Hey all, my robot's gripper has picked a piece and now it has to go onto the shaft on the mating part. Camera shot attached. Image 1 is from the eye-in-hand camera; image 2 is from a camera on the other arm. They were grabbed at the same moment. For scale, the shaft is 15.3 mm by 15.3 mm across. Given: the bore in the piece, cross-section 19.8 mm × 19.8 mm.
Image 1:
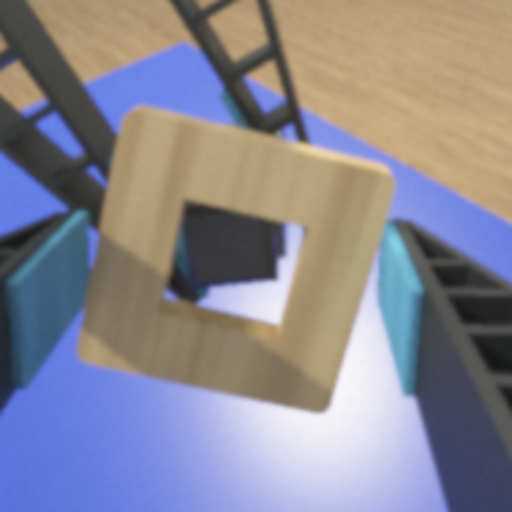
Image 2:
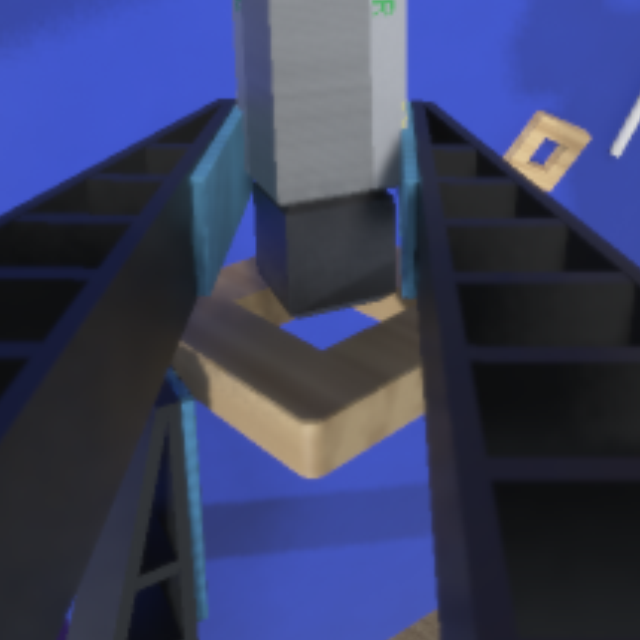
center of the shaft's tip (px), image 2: (324, 292)
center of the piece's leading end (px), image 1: (235, 257)

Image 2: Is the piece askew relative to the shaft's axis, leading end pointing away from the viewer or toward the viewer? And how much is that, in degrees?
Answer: 0°

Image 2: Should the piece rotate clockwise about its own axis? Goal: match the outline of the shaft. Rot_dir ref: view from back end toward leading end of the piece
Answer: no

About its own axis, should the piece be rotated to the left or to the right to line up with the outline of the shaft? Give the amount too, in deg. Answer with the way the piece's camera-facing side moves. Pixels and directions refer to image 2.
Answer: left, 20°

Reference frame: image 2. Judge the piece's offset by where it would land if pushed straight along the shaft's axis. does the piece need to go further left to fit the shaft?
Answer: yes

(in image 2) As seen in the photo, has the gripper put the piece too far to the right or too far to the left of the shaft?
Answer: It has put it too far to the right.
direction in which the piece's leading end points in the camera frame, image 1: [-0.01, -0.25, 0.97]

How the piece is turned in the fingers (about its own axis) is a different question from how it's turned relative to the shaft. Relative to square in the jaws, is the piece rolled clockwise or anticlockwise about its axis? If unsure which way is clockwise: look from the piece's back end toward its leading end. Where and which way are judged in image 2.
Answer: clockwise
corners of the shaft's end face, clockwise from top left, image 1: (187, 216), (259, 209), (267, 276), (197, 283)

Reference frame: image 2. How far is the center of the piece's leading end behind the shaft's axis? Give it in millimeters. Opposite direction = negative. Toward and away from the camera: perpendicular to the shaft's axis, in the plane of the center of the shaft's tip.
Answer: 1.6

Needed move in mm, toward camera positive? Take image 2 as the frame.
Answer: 1.6 mm
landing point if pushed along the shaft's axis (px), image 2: (329, 287)
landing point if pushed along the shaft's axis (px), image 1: (235, 253)
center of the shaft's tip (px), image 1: (228, 246)
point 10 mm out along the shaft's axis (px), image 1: (223, 266)
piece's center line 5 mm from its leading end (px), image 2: (330, 332)
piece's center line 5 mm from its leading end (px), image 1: (232, 267)
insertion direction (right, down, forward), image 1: [-0.01, -0.25, 0.97]
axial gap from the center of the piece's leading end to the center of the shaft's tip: 2.1 mm
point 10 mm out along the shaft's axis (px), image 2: (327, 357)
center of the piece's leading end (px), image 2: (329, 300)
